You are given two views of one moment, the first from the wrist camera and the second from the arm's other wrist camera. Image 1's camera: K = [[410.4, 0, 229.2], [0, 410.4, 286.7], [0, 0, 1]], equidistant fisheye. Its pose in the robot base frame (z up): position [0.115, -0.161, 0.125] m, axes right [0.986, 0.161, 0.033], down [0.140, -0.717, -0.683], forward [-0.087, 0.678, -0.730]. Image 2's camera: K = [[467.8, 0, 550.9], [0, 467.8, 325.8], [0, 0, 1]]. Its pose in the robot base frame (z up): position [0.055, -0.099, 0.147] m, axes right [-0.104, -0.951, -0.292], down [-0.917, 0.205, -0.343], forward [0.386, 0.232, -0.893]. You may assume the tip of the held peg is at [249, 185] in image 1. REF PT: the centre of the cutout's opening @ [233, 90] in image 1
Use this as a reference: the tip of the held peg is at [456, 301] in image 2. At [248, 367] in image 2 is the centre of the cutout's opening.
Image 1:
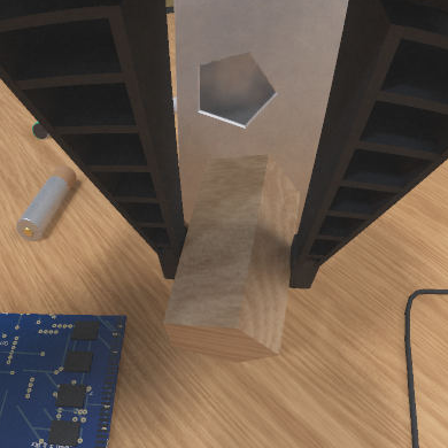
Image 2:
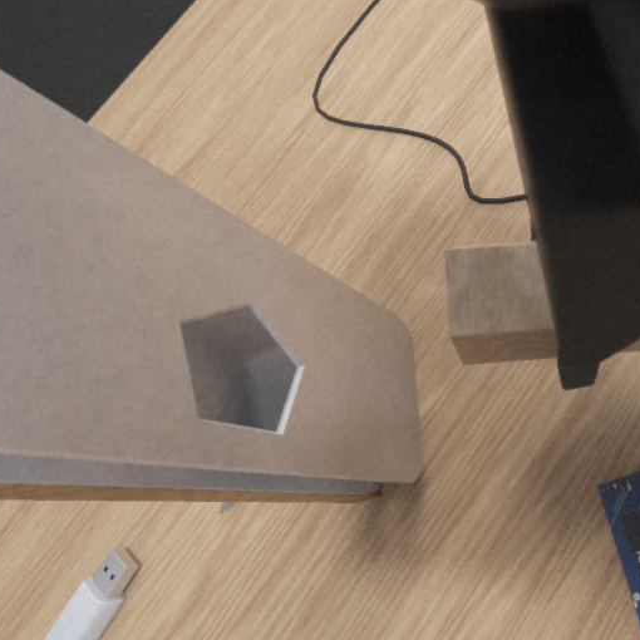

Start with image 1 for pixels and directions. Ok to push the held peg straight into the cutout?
No. Tilt the held peg's rear end 5° to the right and 18° toward the viewer, pivoting on its leading end. Move the held peg 9 mm to the left and 15 mm toward the viewer. Then slide it straight in.
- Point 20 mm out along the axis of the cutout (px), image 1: [230, 109]
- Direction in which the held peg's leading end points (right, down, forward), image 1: [0.18, -0.89, 0.42]
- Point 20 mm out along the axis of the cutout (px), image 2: [325, 341]
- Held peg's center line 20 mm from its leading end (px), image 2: [540, 295]
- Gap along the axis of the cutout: 44 mm
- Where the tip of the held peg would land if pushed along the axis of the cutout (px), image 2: [301, 354]
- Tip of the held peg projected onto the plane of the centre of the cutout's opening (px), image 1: [252, 126]

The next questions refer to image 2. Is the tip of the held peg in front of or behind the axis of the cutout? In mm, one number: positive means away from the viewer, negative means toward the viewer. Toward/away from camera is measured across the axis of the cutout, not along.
+17

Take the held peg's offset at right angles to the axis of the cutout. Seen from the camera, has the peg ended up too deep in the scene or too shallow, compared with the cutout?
Too deep
